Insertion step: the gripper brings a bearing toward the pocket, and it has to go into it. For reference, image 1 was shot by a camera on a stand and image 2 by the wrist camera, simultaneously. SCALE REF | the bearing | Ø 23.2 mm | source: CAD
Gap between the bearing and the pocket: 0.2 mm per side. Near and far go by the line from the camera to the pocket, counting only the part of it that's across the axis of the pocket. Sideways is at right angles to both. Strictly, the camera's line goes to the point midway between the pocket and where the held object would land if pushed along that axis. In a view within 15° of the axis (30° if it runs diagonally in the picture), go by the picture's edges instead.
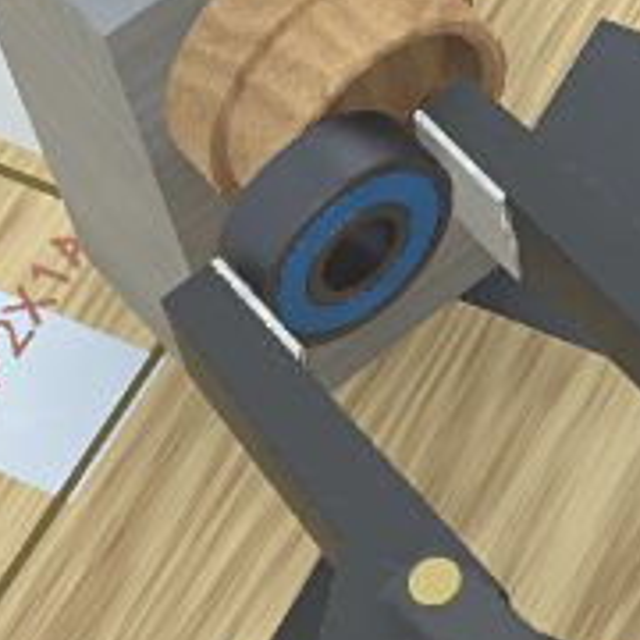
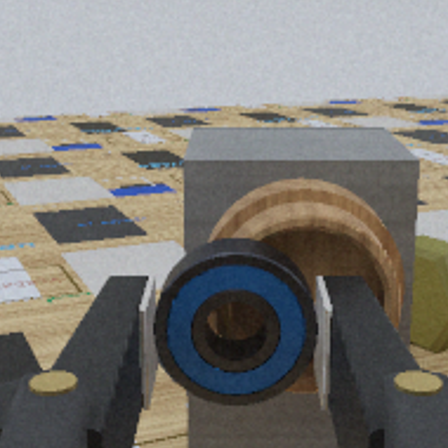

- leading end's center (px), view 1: (314, 206)
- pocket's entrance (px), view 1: (395, 135)
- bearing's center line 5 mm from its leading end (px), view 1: (344, 238)
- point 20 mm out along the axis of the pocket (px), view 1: (518, 260)
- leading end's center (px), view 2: (235, 312)
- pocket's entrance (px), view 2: (306, 307)
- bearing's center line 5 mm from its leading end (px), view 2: (235, 324)
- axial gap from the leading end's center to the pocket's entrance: 0.6 mm
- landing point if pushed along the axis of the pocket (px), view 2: (235, 311)
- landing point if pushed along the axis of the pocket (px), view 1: (310, 202)
